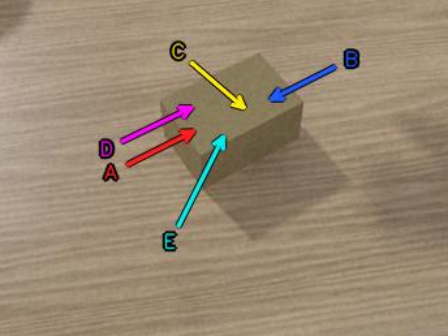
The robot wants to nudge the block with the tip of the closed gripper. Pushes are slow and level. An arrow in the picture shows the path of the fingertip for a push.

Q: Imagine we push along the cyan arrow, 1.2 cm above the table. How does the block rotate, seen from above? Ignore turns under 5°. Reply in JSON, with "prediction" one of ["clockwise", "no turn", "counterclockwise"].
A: {"prediction": "no turn"}
